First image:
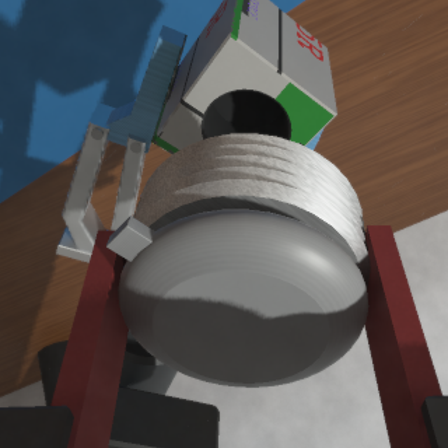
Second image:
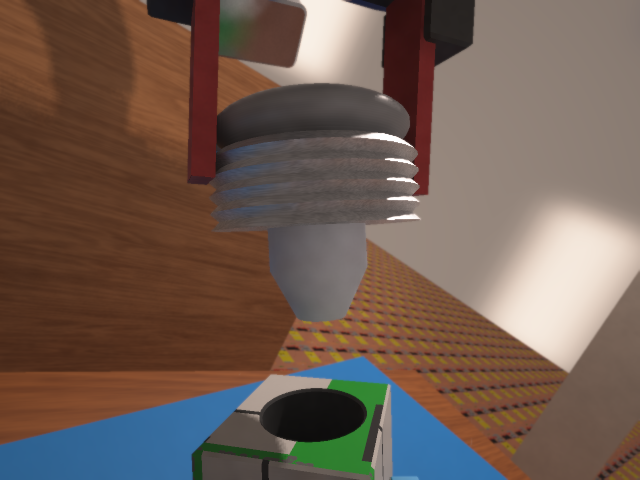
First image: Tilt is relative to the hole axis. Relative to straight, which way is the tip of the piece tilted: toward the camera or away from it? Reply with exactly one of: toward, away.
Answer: away
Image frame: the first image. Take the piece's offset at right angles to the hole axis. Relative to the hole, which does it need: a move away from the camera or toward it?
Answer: away
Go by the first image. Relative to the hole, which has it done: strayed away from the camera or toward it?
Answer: toward
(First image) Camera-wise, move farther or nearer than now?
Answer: Farther
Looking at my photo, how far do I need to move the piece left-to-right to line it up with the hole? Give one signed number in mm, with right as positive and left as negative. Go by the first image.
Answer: -3.7 mm
